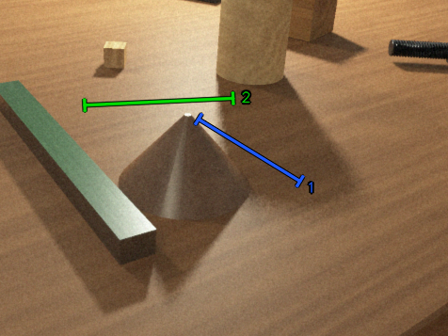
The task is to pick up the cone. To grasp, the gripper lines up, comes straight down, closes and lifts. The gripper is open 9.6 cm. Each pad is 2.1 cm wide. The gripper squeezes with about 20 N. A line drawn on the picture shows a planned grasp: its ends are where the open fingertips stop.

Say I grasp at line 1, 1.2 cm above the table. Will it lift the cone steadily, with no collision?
No
